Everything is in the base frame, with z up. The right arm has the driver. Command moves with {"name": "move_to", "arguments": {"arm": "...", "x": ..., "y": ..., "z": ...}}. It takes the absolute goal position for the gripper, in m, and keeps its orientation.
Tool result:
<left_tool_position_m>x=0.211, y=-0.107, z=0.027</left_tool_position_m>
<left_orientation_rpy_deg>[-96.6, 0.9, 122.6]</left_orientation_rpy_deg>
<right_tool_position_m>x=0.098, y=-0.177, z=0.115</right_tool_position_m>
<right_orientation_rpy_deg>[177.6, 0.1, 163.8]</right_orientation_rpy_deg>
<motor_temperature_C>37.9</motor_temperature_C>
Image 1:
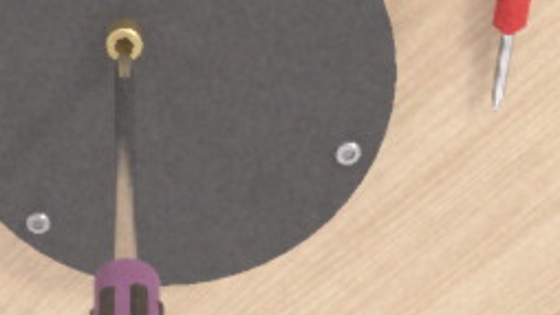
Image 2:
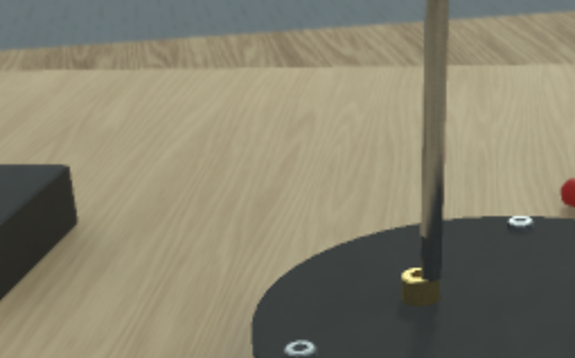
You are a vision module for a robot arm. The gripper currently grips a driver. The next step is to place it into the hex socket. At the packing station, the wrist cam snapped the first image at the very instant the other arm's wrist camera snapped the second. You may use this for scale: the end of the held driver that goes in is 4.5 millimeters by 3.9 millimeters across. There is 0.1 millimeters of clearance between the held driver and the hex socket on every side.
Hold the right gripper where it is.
{"name": "move_to", "arguments": {"arm": "right", "x": 0.098, "y": -0.177, "z": 0.115}}
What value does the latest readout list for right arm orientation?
[177.6, 0.1, 163.8]
